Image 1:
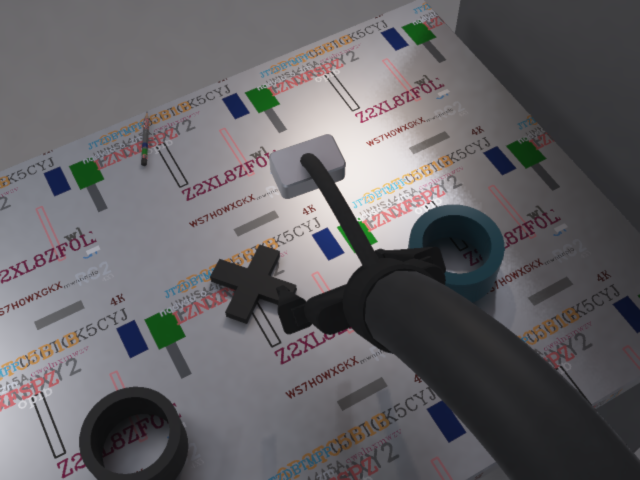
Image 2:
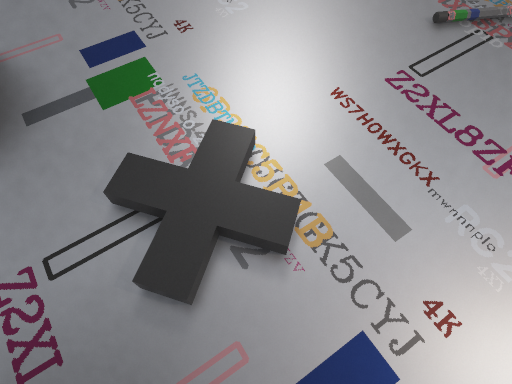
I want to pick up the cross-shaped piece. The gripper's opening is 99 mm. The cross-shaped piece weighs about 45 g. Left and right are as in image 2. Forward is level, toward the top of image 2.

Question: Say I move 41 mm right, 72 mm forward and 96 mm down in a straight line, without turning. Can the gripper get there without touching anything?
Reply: No.
